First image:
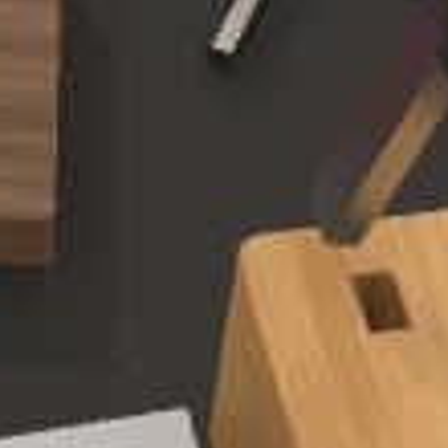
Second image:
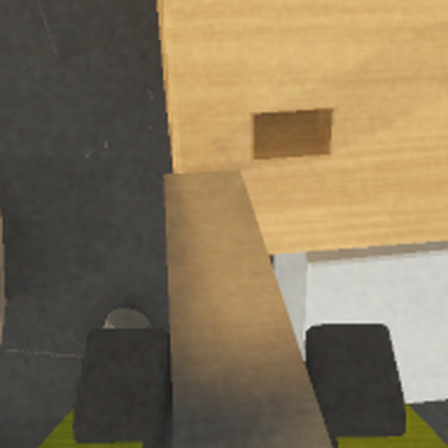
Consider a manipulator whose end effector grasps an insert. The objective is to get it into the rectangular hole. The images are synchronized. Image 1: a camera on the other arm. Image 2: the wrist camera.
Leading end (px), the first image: (332, 221)
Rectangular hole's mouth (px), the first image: (380, 300)
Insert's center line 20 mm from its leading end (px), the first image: (381, 141)
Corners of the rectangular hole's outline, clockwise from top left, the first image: (350, 275), (390, 269), (412, 326), (370, 332)
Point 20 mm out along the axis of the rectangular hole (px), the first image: (400, 224)
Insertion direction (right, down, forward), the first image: [-0.06, 0.76, 0.64]
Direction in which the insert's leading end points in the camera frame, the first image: [-0.34, 0.76, 0.55]
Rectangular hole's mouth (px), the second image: (292, 136)
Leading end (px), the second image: (203, 194)
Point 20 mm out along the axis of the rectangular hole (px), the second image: (318, 220)
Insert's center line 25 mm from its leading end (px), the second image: (215, 261)
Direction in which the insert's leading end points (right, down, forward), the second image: [-0.10, -0.51, 0.85]
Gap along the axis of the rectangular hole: 5 mm
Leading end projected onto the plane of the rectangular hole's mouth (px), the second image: (200, 174)
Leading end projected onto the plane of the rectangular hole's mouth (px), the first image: (328, 239)
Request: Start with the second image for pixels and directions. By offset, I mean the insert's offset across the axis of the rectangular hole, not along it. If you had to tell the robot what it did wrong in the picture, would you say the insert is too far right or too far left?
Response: I'd say it's too far left.
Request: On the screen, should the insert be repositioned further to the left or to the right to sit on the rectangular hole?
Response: It should be repositioned further to the right.
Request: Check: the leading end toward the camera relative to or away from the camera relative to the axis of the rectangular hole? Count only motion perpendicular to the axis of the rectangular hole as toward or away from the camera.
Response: Away
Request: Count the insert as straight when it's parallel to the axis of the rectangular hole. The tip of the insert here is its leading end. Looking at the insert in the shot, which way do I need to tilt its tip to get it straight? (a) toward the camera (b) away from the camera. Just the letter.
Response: a
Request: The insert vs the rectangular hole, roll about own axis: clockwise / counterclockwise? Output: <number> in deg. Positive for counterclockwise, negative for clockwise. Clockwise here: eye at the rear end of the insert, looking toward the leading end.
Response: 0
